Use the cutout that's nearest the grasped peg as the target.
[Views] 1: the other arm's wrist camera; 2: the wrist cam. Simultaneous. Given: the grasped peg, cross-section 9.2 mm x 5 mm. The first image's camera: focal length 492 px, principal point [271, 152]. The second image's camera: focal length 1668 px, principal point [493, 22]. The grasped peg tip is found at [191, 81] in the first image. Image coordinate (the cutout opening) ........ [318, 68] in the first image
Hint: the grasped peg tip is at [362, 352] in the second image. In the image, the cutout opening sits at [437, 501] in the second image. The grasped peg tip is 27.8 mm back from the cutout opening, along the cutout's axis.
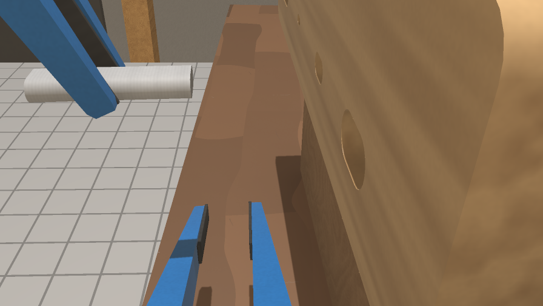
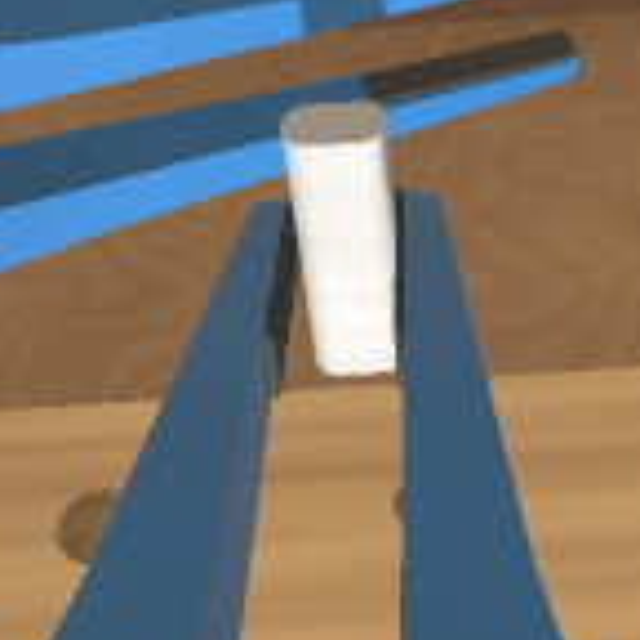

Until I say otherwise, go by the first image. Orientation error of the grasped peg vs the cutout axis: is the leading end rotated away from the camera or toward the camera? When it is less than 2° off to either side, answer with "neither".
neither
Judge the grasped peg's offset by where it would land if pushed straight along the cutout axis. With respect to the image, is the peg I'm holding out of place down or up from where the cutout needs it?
down
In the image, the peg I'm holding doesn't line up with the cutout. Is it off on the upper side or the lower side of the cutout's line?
lower
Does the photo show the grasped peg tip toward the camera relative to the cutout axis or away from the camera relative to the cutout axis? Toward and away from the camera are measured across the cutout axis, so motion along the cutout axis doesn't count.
toward
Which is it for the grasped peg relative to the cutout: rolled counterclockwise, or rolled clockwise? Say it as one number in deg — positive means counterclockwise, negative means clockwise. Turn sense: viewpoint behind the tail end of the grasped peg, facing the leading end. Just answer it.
0
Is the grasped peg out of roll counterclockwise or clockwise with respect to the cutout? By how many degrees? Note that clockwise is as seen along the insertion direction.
0°
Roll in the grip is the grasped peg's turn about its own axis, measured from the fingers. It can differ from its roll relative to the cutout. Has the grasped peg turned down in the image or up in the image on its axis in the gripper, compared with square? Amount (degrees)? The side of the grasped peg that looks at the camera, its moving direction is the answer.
0°
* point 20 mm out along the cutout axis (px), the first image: [228, 70]
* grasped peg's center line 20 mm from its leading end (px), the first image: [93, 83]
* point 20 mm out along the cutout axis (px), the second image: [427, 393]
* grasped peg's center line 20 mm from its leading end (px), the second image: [345, 217]
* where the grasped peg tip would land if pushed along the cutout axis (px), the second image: [381, 507]
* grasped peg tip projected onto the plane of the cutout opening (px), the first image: [323, 78]
